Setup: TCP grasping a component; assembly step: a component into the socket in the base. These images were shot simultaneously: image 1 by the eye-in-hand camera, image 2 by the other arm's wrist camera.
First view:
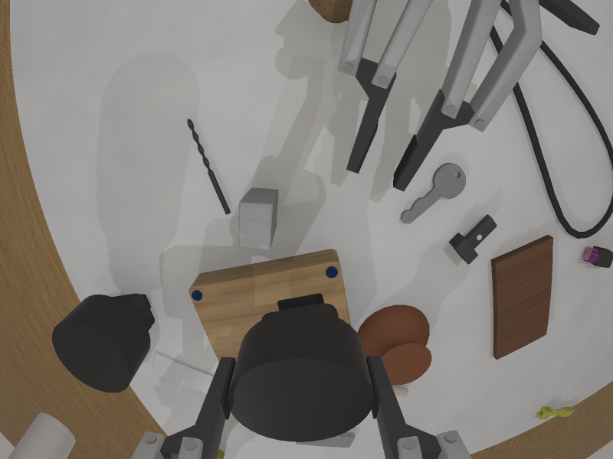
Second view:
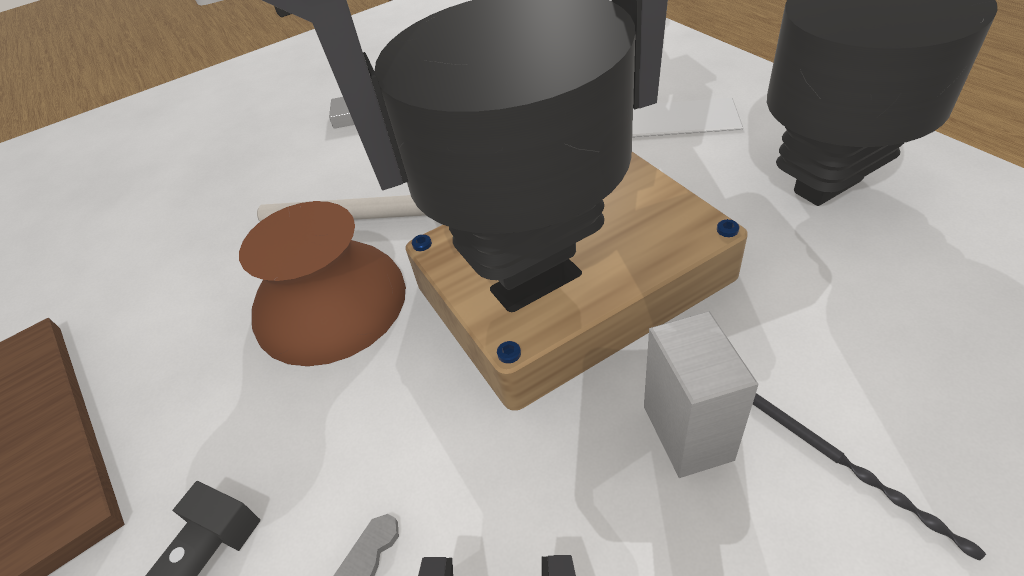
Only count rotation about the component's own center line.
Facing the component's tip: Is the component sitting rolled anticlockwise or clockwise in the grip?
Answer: Clockwise
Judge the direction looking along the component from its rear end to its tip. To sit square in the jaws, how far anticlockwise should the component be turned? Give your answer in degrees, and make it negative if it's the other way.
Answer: -11
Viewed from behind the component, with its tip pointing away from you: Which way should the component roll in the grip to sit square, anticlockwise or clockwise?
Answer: Clockwise
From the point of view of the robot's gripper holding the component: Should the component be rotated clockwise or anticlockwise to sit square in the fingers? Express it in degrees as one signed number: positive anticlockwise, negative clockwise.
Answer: -11
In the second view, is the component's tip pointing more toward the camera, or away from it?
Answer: Away
